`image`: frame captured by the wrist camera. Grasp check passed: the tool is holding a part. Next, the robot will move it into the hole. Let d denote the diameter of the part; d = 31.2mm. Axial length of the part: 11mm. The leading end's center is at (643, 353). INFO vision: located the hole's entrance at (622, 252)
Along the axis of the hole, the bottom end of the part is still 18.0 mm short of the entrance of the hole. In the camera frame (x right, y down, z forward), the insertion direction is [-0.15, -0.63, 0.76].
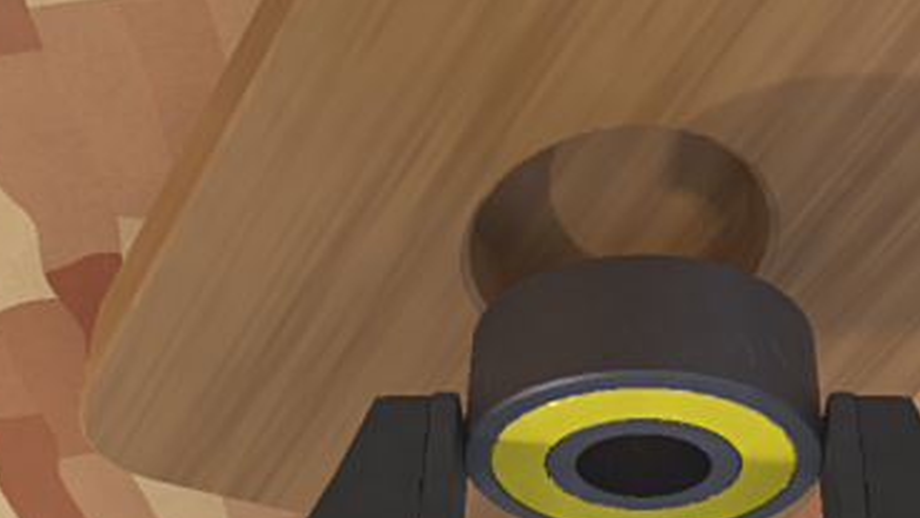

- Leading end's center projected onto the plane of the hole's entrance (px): (615, 222)
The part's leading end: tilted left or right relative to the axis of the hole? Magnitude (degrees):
10° right
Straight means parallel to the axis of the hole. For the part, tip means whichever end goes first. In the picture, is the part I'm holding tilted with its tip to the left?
No
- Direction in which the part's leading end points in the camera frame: [0.00, -0.77, 0.64]
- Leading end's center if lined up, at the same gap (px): (650, 384)
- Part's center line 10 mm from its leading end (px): (643, 453)
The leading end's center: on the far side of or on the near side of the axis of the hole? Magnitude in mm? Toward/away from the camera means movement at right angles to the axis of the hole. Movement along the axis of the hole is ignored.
4 mm to the near side
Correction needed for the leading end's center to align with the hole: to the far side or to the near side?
Far side
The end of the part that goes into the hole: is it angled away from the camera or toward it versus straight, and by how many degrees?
Toward the camera, 10°
